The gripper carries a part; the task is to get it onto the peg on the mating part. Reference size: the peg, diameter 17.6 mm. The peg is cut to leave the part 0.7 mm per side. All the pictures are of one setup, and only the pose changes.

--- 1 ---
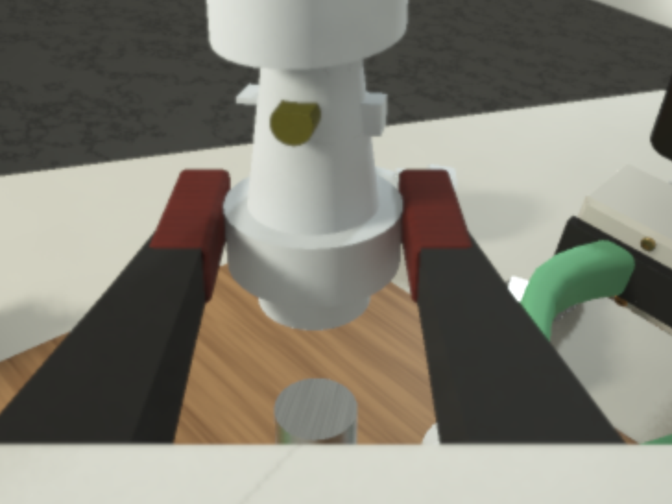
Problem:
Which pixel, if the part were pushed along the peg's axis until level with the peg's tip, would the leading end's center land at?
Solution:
x=315, y=407
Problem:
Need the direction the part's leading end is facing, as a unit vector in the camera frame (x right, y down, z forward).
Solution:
[0.00, 0.91, 0.41]

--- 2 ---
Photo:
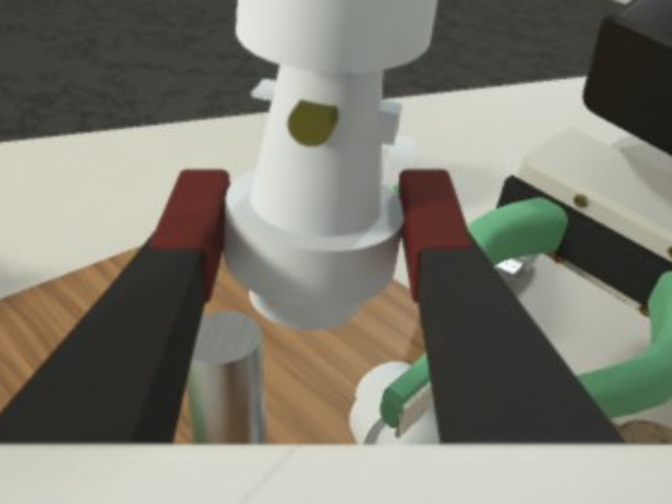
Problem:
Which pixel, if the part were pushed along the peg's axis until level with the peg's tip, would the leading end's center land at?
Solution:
x=306, y=370
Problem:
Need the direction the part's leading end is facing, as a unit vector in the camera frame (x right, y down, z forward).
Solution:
[-0.11, 0.90, 0.42]

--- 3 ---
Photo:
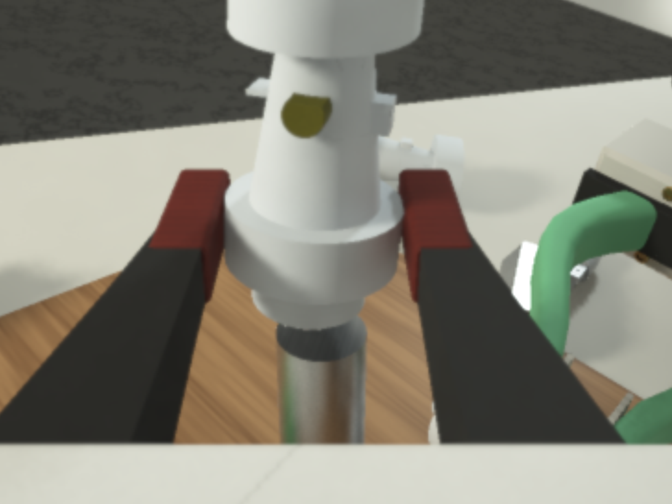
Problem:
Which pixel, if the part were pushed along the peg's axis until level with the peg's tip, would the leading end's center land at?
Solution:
x=308, y=320
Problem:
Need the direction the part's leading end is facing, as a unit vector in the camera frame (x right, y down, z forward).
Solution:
[-0.07, 0.92, 0.38]
